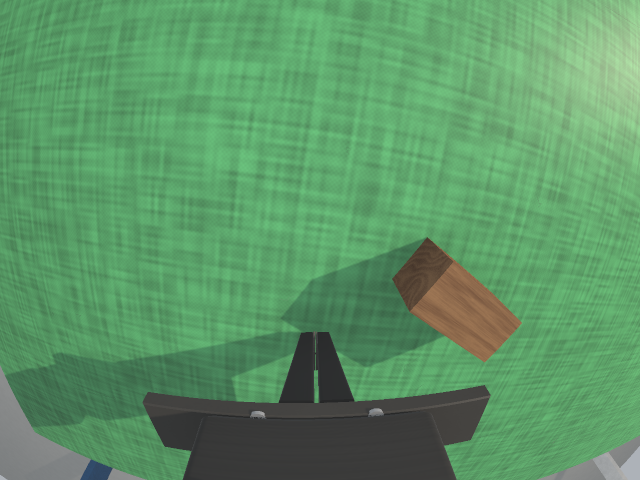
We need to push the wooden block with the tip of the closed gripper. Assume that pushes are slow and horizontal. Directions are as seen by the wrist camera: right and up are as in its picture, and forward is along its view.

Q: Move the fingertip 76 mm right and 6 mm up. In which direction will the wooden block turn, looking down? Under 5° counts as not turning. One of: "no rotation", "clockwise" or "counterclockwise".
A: counterclockwise
